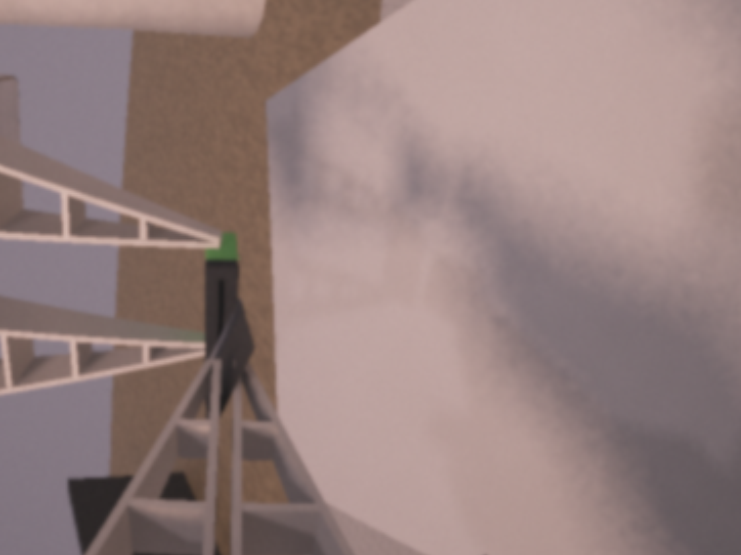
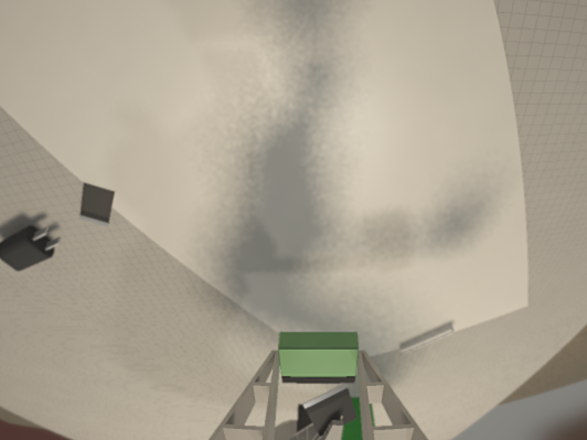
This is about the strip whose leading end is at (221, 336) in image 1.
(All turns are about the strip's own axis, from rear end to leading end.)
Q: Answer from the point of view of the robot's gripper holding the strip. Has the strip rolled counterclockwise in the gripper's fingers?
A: no
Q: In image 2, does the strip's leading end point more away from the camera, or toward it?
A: toward
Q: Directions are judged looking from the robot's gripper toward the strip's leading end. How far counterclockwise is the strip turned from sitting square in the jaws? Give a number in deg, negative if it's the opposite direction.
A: -23
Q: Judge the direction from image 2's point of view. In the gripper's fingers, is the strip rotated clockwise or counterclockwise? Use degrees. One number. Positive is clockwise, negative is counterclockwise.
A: -23
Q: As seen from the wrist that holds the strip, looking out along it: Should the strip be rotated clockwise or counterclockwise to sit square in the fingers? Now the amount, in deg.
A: counterclockwise, 23°
